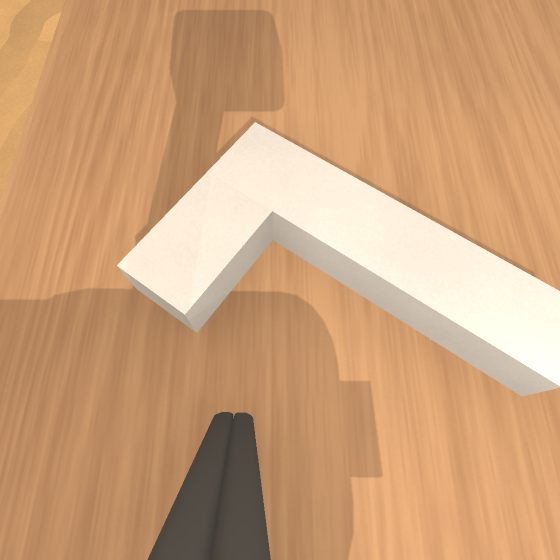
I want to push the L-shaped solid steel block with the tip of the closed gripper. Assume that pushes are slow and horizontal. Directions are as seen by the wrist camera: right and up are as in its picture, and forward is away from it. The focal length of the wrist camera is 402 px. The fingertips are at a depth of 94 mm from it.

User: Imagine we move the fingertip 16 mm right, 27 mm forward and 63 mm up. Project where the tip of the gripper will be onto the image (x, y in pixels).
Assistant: (297, 182)

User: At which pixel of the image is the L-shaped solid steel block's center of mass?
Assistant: (333, 250)

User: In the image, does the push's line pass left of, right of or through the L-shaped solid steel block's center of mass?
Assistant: Left of it

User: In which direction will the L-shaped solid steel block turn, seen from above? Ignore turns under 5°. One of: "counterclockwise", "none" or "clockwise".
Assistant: clockwise

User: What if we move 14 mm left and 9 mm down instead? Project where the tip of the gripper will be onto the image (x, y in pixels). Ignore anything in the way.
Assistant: (173, 462)
